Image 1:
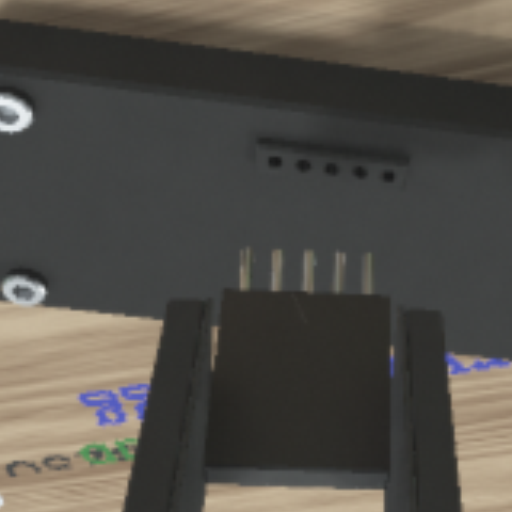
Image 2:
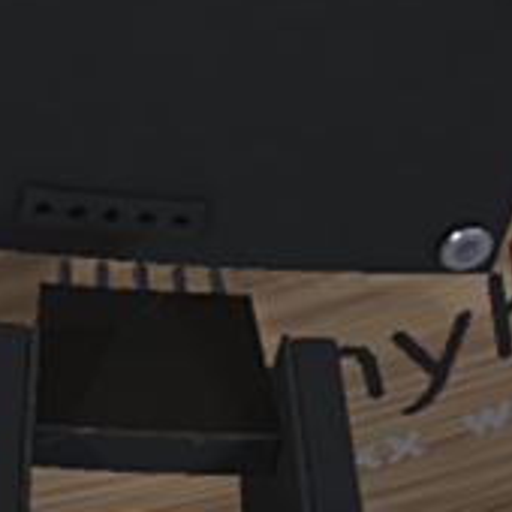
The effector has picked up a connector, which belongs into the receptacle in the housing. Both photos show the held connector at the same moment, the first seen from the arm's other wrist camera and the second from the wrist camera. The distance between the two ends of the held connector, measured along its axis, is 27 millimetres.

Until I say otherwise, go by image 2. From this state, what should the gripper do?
Swing the connector's back end 8 degrees further from the camera, pivoting on its leading end. Turn it 3 degrees clockwise, as seen from its back end. Move the connector 0.2 cm to the left and 0.3 cm further from the camera. Then slide it straight in.
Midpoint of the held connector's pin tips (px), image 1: (308, 253)
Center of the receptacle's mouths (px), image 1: (331, 169)
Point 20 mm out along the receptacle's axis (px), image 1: (318, 296)
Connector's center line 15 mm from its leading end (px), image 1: (302, 371)
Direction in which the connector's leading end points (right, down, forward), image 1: [0.00, -0.72, 0.69]
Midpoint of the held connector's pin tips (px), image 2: (139, 269)
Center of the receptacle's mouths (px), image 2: (111, 217)
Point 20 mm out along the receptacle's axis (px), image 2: (125, 353)
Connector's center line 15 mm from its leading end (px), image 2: (148, 364)
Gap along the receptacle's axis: 1.1 cm
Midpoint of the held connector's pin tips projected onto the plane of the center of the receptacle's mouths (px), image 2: (131, 196)
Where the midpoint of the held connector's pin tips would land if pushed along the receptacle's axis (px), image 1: (317, 185)
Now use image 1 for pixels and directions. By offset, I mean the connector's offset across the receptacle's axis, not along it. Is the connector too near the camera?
No
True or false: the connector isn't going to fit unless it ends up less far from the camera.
True
